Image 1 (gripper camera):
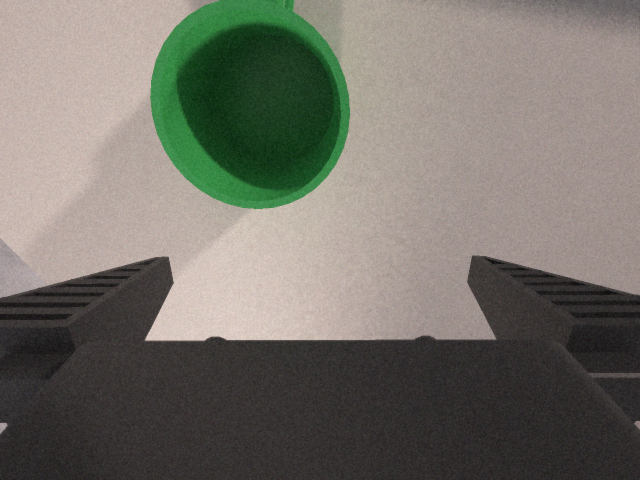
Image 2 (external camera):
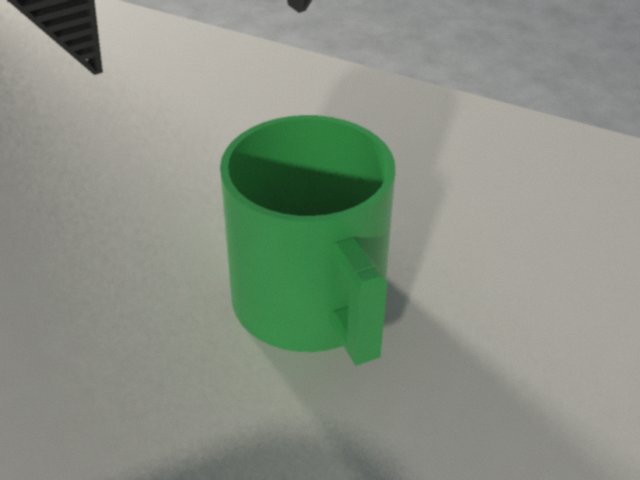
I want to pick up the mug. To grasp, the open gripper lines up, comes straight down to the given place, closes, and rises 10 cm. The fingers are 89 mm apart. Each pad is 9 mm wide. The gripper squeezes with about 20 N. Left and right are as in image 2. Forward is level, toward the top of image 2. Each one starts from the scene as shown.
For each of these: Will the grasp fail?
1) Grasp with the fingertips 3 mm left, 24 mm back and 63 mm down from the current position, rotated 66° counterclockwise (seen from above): Yes
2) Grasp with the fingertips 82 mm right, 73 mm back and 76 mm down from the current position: No
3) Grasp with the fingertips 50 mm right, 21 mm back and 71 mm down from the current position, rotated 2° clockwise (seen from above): No
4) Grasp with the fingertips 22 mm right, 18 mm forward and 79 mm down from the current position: Yes
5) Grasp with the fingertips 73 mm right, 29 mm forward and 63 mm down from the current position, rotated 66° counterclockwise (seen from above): Yes
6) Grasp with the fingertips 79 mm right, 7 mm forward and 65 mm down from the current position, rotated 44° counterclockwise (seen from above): Yes
